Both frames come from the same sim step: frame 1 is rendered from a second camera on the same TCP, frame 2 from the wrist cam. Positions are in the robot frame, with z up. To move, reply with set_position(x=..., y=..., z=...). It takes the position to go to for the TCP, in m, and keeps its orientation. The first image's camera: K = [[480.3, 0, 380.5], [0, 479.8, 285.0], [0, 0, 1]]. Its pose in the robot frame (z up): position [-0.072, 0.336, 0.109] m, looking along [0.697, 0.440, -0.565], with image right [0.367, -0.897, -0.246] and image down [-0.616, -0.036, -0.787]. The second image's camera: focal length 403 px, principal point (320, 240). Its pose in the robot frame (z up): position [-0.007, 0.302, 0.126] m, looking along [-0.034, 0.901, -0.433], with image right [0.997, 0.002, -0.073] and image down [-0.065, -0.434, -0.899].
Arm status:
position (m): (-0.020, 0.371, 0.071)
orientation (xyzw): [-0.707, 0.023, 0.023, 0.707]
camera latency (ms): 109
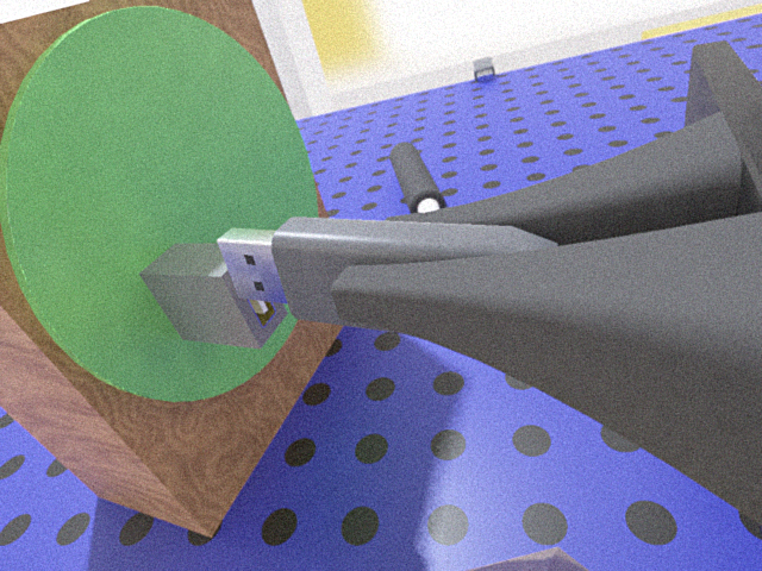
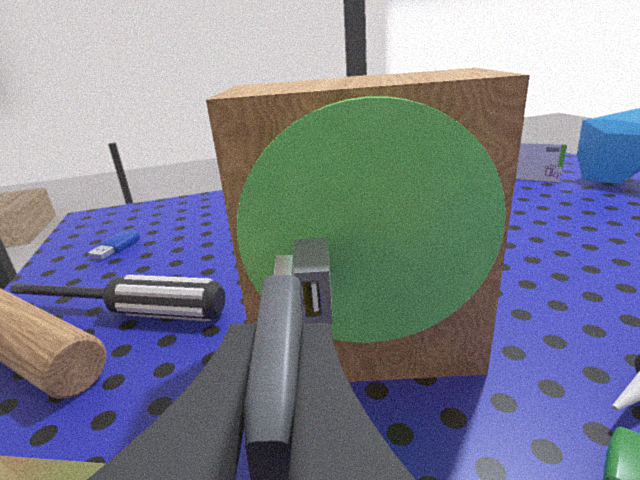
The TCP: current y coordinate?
0.371 m
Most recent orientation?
[-0.707, 0.023, 0.023, 0.707]
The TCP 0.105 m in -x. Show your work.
Now at (-0.020, 0.371, 0.071)
Move by (-0.105, 0.000, 0.000)
x: -0.020 - 0.105 = -0.125
y: 0.371 + 0.000 = 0.371
z: 0.071 + 0.000 = 0.071
Answer: set_position(x=-0.125, y=0.371, z=0.071)
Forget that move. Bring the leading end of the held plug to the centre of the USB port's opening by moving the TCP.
set_position(x=-0.014, y=0.376, z=0.058)
